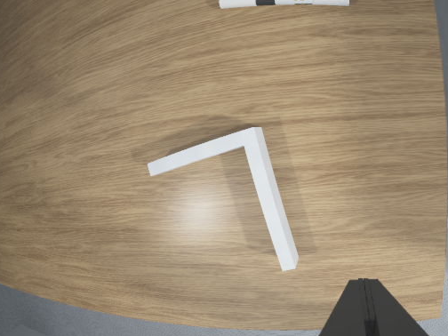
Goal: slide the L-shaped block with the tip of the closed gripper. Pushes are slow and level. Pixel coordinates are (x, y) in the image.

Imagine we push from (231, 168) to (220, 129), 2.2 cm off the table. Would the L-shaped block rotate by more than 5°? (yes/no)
no
